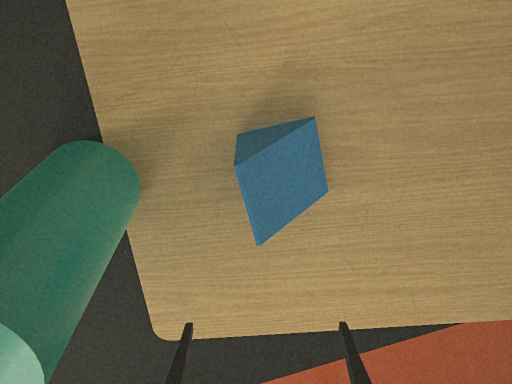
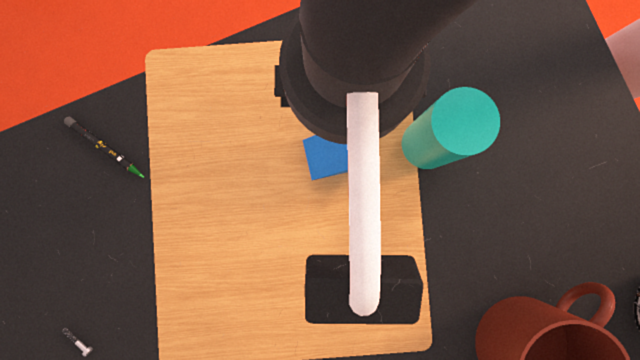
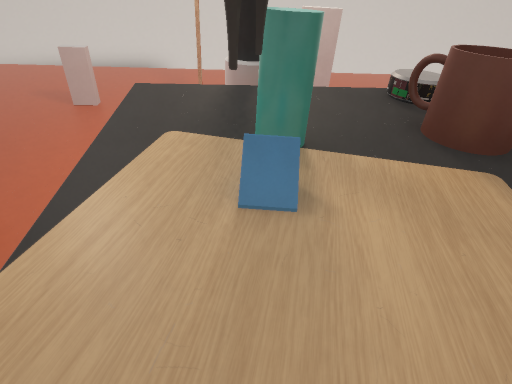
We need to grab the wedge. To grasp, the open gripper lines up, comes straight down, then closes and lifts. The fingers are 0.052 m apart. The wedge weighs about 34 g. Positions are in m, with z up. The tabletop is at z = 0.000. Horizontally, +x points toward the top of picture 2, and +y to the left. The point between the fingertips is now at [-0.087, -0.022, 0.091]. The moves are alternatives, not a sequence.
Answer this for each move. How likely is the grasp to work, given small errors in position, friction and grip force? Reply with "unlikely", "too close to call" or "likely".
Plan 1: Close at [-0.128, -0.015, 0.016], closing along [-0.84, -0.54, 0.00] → unlikely
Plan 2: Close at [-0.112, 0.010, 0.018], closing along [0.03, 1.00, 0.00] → unlikely
